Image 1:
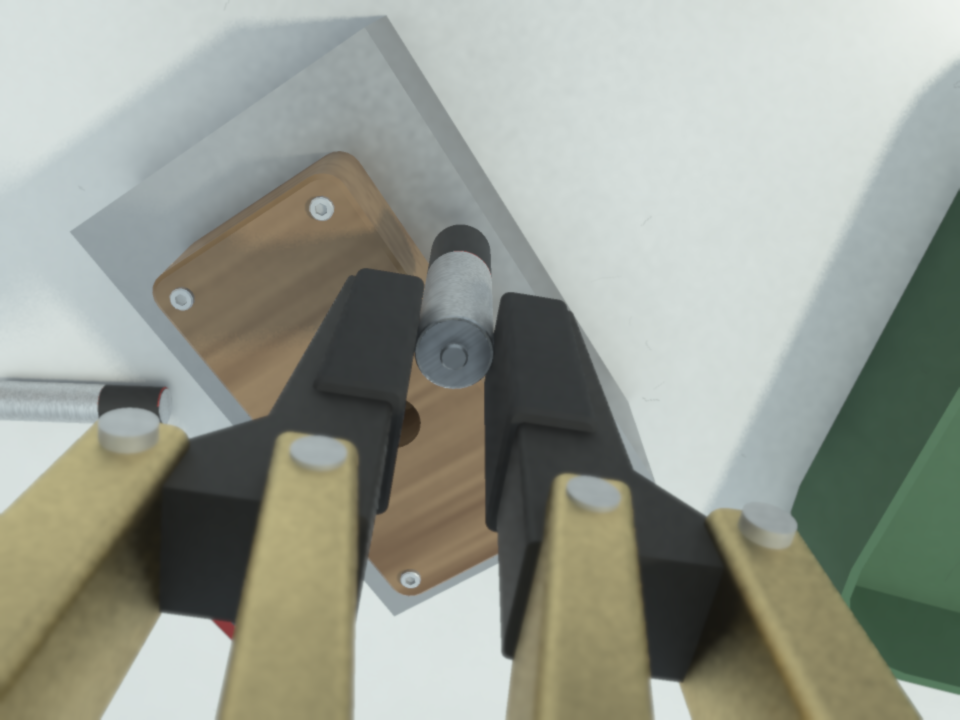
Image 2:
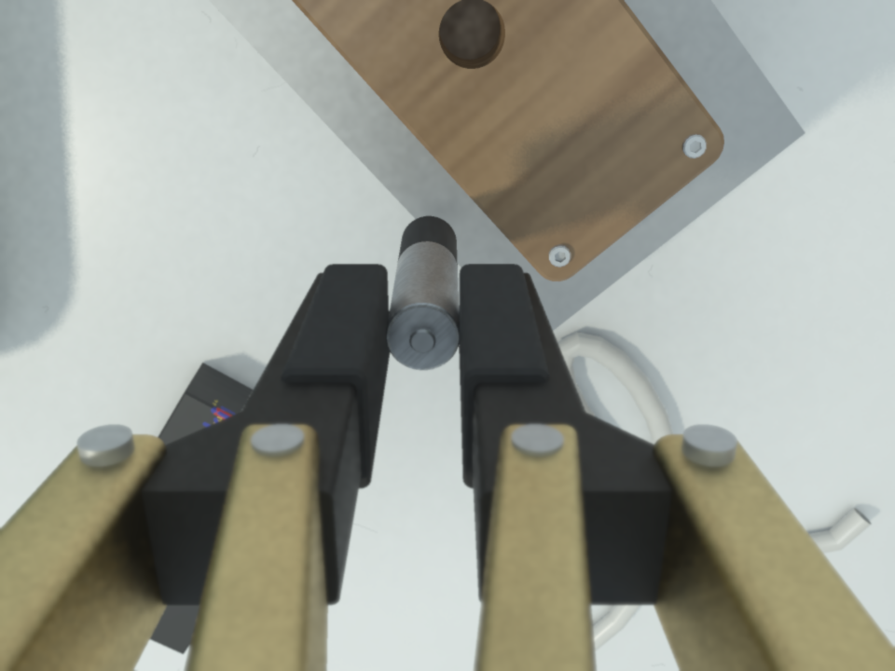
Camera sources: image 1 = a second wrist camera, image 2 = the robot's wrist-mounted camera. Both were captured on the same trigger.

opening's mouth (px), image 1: (391, 422)
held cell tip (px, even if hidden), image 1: (460, 252)
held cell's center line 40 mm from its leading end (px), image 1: (455, 342)
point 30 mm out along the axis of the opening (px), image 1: (374, 510)
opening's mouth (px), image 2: (472, 34)
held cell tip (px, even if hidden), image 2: (429, 242)
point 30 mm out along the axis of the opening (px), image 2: (477, 50)
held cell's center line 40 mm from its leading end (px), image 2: (423, 326)
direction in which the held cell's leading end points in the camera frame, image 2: [0.00, -0.41, 0.91]
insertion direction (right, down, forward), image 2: [0.00, -0.41, 0.91]
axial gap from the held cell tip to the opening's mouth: 2 mm
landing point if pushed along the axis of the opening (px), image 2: (429, 238)
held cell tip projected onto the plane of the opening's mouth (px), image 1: (461, 249)
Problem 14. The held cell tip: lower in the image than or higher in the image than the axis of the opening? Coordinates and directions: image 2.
lower
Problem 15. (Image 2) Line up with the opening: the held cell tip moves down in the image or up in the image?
up
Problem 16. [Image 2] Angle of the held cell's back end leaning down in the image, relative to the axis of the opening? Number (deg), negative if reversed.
0
